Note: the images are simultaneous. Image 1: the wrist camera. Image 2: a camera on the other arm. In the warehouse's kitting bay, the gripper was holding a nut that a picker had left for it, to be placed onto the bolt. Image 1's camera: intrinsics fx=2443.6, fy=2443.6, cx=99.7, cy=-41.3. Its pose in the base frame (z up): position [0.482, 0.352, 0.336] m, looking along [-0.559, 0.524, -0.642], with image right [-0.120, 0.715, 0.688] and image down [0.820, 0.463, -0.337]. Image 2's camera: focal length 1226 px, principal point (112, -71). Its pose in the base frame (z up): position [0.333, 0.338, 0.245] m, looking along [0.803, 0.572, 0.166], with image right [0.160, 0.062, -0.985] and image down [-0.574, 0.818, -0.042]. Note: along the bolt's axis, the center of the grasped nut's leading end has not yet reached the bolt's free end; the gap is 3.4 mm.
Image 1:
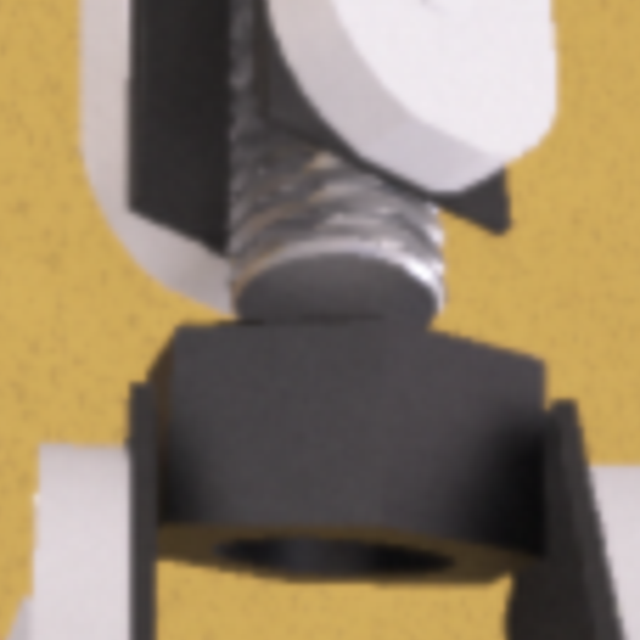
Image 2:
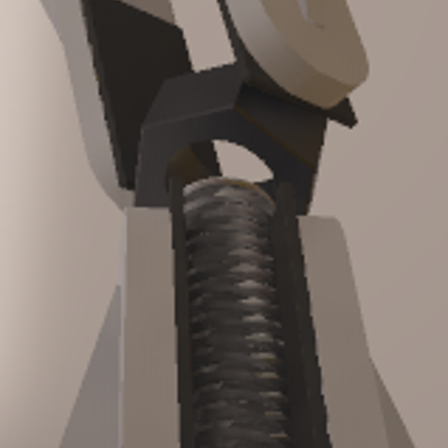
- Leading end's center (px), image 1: (339, 361)
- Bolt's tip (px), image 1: (336, 307)
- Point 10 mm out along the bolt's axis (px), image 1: (341, 475)
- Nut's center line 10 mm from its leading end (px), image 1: (333, 553)
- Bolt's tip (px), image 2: (222, 212)
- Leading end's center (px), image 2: (220, 188)
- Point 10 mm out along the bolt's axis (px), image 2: (219, 145)
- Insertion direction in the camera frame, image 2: [-0.04, 0.57, -0.82]
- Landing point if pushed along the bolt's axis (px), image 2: (221, 212)
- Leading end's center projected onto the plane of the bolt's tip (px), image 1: (338, 306)
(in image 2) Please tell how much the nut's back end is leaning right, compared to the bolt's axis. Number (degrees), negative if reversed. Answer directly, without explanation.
13
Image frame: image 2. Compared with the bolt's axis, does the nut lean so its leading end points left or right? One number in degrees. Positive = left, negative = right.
13
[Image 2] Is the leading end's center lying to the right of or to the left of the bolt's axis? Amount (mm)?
0.1 mm left
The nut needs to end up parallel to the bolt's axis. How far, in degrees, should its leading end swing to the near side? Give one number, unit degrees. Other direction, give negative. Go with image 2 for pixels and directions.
-11
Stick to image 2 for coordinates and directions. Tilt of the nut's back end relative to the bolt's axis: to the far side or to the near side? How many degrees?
11° to the far side
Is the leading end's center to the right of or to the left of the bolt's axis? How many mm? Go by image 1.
0.1 mm right
